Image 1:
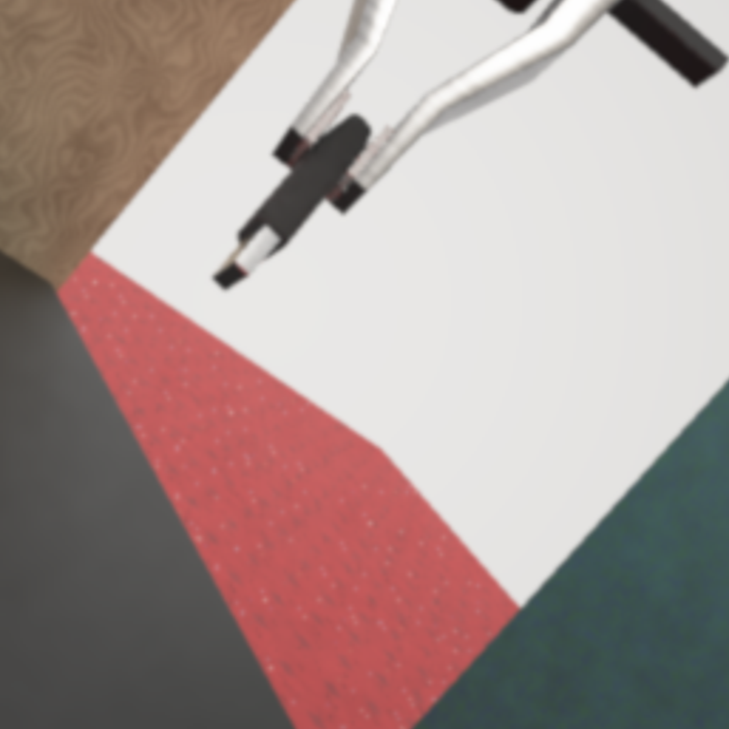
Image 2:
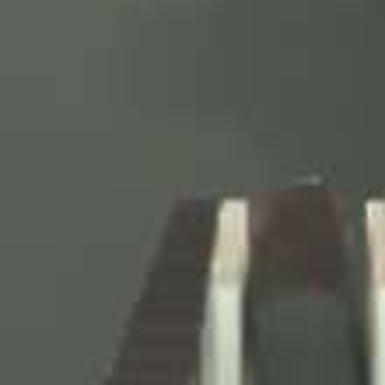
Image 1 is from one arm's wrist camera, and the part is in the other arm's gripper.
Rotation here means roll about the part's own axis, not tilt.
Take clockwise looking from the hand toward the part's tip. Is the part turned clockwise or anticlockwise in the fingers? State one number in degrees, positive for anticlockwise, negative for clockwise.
+8.9
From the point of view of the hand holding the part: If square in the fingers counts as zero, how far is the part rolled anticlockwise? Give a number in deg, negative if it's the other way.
+8.9
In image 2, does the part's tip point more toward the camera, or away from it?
Away
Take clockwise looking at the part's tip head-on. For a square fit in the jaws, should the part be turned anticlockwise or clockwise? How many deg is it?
Anticlockwise, 8.9°
